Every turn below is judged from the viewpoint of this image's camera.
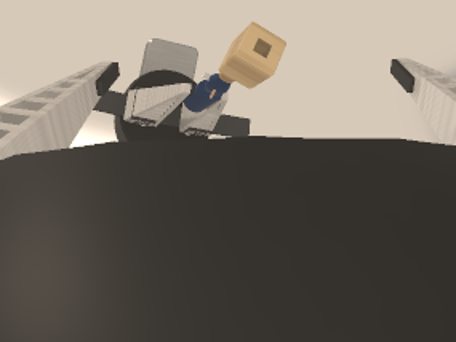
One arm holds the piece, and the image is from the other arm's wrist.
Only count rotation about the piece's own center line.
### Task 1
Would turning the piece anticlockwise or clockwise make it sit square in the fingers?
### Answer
Anticlockwise

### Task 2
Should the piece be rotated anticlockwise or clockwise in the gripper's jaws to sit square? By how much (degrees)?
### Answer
20° anticlockwise
